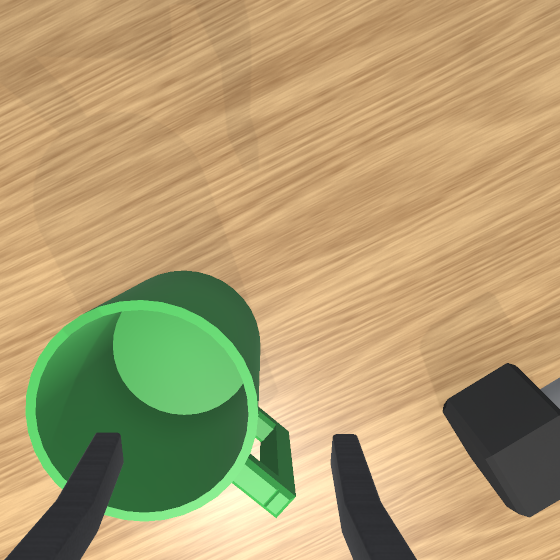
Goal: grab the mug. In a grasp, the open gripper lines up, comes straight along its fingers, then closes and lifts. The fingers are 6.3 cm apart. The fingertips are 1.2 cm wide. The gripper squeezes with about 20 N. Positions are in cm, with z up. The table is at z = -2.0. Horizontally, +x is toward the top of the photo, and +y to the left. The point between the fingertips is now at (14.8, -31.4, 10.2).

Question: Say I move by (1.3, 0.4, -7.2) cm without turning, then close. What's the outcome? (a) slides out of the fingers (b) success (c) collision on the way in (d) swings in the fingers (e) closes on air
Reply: b

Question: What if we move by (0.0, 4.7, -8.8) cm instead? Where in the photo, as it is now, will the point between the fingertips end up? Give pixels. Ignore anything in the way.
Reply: (140, 365)
